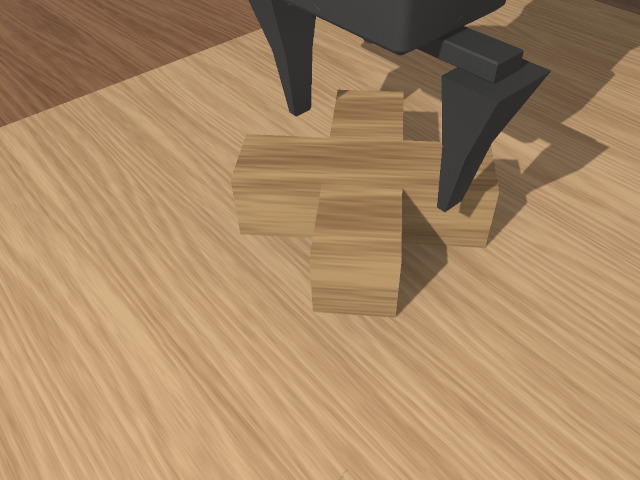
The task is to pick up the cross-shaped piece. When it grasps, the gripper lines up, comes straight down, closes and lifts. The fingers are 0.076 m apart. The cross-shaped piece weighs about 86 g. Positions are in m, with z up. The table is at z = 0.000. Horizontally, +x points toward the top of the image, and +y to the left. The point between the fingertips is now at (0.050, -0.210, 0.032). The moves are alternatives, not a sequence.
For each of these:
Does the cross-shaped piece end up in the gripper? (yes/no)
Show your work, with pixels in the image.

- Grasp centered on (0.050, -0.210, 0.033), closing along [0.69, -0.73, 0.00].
Open fingertips: (291, 200) and (431, 112)
Their height above the table: 0.033 m
Way in: clear.
Between the pads: nothing. They close 0.004 m short of it.
Answer: no

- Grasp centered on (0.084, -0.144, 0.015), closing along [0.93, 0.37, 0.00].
Open fingertips: (192, 99) and (234, 192)
Their height above the table: 0.015 m
Way in: a finger hits the cross-shaped piece at (240, 169).
Answer: no
